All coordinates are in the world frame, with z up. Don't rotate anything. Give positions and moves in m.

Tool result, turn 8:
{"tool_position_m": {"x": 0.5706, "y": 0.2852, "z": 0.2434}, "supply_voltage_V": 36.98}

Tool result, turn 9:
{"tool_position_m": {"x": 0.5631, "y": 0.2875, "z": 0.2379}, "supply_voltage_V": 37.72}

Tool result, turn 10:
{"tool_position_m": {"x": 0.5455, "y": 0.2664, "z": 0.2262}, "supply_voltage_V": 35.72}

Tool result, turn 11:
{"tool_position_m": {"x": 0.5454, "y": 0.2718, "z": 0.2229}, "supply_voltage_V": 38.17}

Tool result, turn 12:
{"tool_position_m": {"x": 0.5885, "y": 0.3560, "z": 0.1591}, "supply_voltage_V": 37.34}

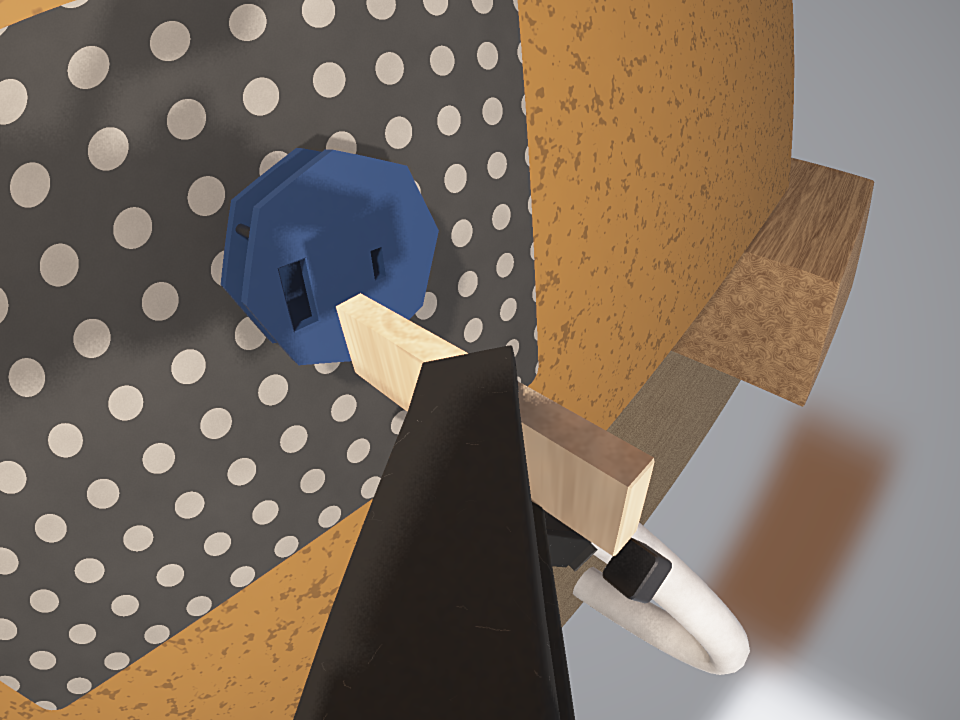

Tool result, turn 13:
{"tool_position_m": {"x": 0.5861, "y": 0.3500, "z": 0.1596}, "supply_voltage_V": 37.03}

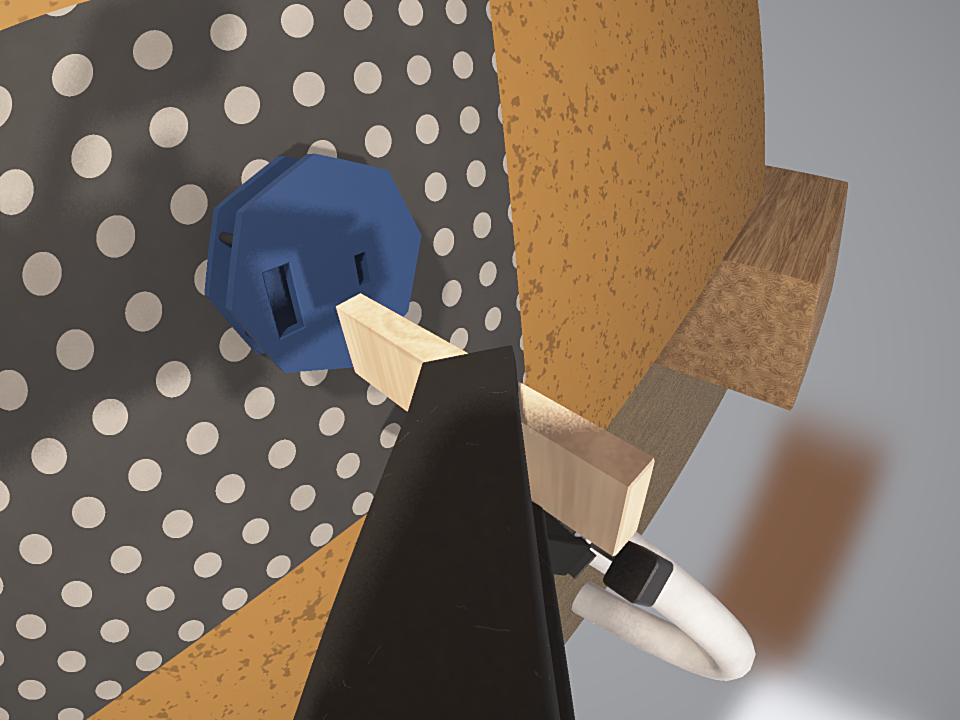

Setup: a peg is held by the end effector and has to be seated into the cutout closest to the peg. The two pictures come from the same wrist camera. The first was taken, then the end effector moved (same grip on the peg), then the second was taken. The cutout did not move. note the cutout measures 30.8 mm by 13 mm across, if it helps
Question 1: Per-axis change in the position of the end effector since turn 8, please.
{"x": 0.0155, "y": 0.0648, "z": -0.0838}
